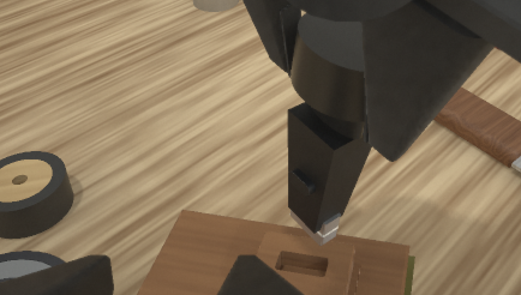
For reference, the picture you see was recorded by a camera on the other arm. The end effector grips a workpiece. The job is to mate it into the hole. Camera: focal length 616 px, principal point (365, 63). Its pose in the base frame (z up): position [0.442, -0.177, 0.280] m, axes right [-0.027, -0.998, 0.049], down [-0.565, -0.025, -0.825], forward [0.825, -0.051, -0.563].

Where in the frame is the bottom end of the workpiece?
(312, 226)
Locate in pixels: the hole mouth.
(302, 263)
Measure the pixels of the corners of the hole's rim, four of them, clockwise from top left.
(280, 250), (329, 258), (324, 277), (274, 269)
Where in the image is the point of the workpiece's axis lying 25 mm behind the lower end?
(325, 161)
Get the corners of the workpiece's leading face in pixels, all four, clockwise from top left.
(290, 215), (305, 207), (335, 236), (320, 246)
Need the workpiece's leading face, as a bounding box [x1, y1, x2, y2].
[290, 207, 335, 246]
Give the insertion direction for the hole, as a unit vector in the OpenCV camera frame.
[-0.05, 0.82, 0.56]
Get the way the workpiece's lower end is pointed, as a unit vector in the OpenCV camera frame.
[-0.18, 0.80, 0.57]
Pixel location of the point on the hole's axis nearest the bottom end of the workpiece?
(301, 238)
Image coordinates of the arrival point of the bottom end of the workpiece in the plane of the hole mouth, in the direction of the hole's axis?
(312, 251)
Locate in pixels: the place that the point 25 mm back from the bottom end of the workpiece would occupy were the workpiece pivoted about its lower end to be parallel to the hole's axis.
(312, 159)
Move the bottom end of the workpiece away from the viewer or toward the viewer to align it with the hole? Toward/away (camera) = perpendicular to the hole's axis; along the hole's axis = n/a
Toward
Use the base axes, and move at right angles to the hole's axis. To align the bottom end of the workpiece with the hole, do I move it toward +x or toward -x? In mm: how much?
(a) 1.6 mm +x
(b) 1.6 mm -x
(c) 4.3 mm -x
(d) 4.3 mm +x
c
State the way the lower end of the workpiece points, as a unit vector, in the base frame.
[0.02, 0.13, -0.99]
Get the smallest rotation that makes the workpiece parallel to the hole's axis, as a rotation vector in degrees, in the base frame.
[-8, 1, 0]
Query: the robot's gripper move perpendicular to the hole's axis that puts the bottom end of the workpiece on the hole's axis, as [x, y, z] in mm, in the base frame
[-4.3, 2.6, 0.0]
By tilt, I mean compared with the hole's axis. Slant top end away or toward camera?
away
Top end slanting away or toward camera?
toward
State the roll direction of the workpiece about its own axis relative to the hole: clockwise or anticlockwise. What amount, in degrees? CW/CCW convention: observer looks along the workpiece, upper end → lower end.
36.1° clockwise
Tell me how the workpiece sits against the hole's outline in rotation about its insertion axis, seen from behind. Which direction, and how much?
Clockwise, 36.1 degrees
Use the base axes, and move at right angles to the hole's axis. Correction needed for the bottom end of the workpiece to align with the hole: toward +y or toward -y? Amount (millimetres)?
2.6 mm +y
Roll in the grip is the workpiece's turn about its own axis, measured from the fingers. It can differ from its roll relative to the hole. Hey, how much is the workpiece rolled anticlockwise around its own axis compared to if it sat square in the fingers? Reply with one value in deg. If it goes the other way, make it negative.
-1.4
